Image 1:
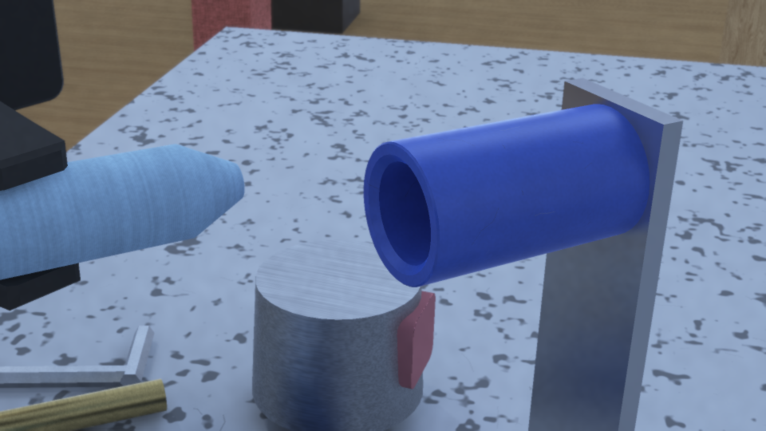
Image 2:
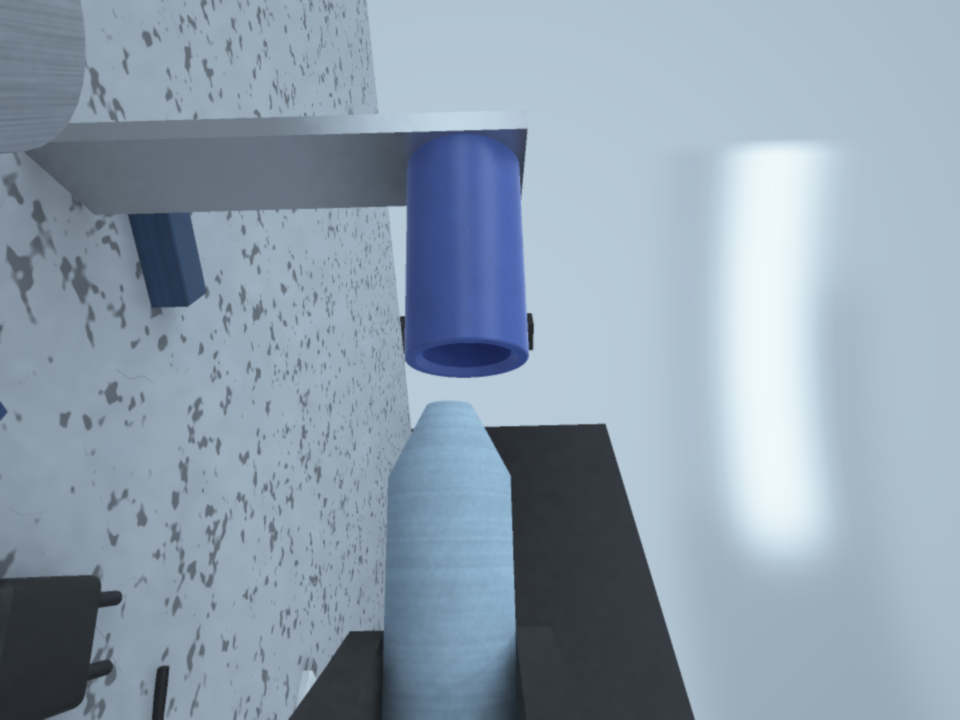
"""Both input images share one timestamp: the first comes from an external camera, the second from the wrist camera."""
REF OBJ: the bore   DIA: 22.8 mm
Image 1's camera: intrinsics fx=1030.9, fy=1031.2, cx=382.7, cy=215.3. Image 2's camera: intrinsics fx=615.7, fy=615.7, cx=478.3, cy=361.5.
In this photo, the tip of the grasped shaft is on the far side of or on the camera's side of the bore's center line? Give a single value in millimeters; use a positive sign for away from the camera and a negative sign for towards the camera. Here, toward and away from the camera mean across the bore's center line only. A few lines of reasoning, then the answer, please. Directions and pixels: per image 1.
Image 1: tip at x=237, y=181, bore at x=398, y=215
Image 2: tip at x=449, y=406, bore at x=466, y=360
Let g be the gap along the axis, d the offset away from image 1's camera, and s the offset downward in image 1
s ≈ -14.6 mm
In image 1 it looks 35.0 mm out along the axis: 0.88 g + 0.47 d + 0.02 s = 35.0
In image 2 it looks 8.5 mm out along the axis: 0.95 g - 0.28 d + 0.15 s = 8.5
Solving: g = 21.5 mm, d = 34.8 mm
Final answer: 34.8
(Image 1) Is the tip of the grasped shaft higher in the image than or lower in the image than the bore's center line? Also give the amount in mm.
Higher, 14.6 mm
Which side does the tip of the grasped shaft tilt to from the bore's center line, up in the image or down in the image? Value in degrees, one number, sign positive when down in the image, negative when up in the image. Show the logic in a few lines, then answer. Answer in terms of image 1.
Tip at x=237, y=181
50 mm back along its center line: x=17, y=223
If it were straight, that would be at x=17, y=222
The difference has a component of 1.0 px down in the image
At about 4.73 px/mm, that's 1.0 / 4.73 = 0.2 mm
Its rear end leans asin(0.2 / 50) = 0° that way
Final answer: 0
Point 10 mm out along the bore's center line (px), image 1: x=357, y=224
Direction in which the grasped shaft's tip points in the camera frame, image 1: [0.87, -0.19, 0.46]
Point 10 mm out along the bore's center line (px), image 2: x=467, y=398
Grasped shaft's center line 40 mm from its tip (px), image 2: x=450, y=640
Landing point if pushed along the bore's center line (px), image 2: x=448, y=300
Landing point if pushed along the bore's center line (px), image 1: x=319, y=165
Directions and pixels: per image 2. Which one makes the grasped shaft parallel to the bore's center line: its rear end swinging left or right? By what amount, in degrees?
0°
